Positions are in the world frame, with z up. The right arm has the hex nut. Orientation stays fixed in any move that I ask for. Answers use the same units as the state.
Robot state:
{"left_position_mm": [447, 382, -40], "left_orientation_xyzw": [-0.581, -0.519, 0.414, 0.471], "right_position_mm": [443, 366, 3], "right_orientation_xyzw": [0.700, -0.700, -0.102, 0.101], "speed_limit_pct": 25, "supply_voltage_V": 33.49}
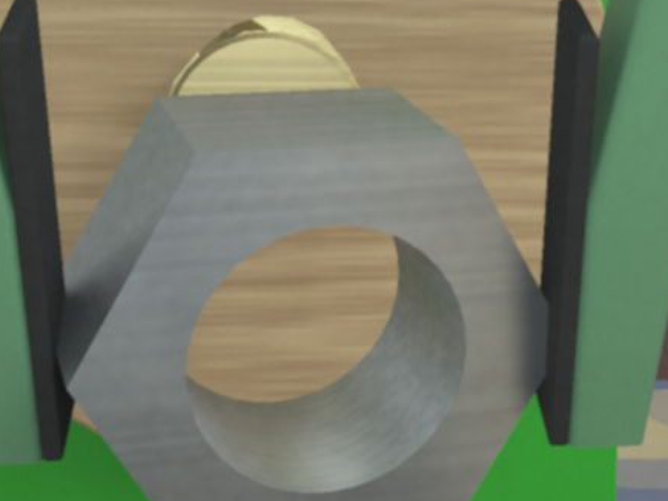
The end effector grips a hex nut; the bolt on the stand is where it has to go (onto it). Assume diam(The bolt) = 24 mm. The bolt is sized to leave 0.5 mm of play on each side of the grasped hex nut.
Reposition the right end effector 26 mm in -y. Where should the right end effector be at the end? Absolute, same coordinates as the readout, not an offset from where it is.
[443, 340, 3]
